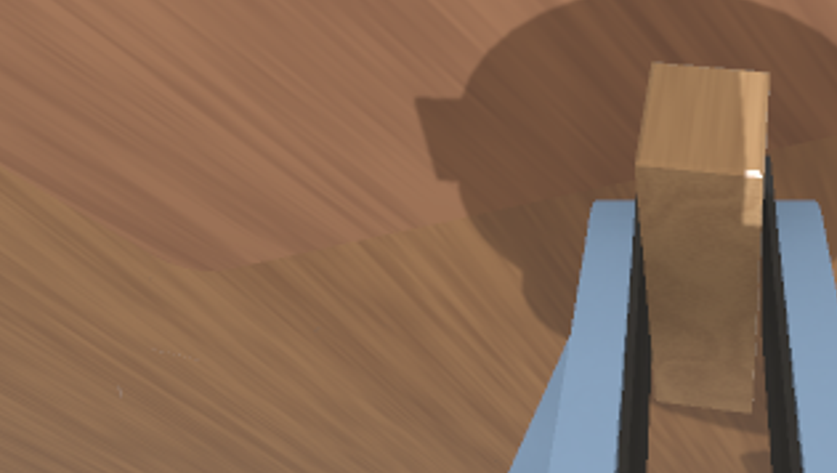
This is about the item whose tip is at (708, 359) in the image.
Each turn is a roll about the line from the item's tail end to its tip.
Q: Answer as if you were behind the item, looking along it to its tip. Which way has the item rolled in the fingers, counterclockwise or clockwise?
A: Clockwise
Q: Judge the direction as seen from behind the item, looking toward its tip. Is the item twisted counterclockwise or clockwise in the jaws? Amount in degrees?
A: Clockwise, 6 deg
